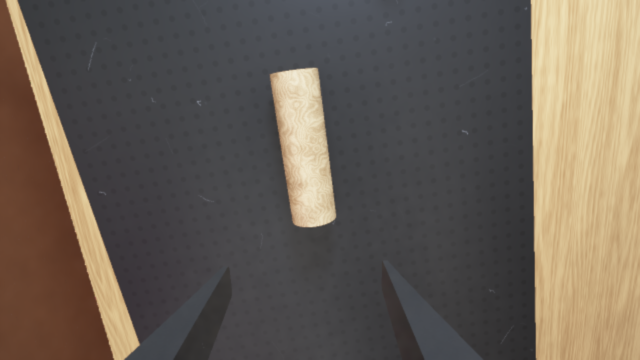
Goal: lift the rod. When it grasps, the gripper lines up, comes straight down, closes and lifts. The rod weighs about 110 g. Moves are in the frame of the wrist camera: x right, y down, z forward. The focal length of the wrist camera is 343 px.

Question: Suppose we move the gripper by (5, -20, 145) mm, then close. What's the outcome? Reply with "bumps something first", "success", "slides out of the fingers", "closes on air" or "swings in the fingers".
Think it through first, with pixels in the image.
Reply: Open fingertips: (276, 213) and (359, 210)
Their height above the table: 22 mm
Way in: clear.
The fingers overlap it by 20 mm from their tips.
Width at the pads: 41 mm
Once gripped, the pads press on it about 5° from head-on.
Weight: about 110 g
Center of mass: (304, 148), 63 mm horizontally from the middle of where it's gripped
The pads can hold that.
Answer: success

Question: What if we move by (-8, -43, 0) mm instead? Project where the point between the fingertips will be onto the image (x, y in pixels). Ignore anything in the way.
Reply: (290, 195)

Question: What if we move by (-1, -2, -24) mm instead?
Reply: (301, 286)

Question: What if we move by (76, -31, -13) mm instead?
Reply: (461, 221)

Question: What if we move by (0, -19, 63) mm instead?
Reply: (310, 225)

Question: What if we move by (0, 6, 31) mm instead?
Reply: (308, 272)

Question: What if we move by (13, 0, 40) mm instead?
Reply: (328, 259)

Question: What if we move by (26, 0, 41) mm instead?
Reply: (349, 258)
